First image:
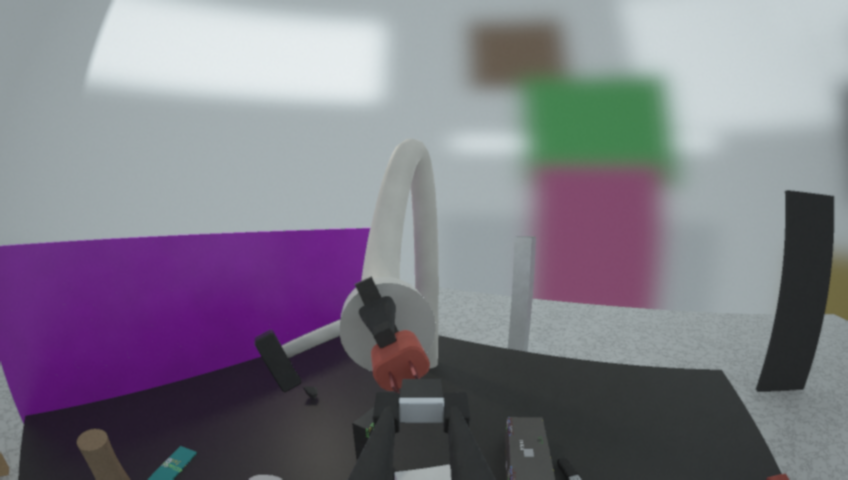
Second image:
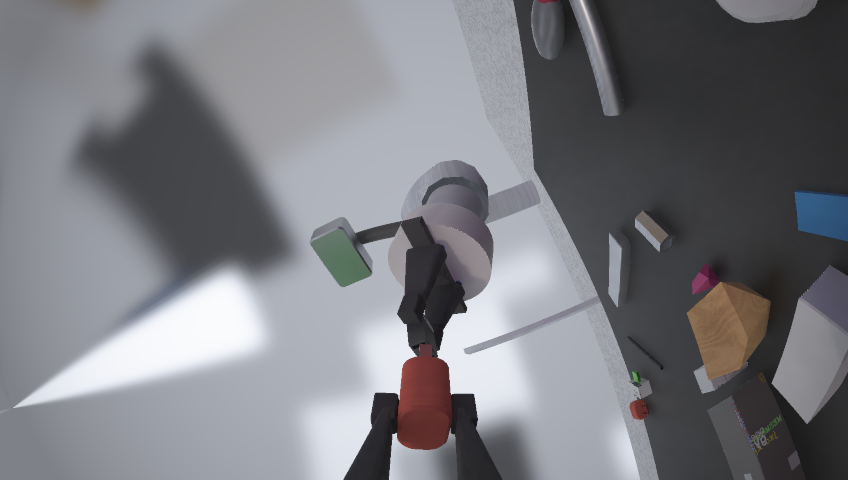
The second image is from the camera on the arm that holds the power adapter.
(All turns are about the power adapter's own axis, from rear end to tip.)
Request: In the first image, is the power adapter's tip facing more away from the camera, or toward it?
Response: Toward
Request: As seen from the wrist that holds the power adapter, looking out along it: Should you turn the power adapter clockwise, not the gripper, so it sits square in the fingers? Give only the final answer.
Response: No
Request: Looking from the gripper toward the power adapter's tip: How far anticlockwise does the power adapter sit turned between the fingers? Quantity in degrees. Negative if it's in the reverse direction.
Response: -4
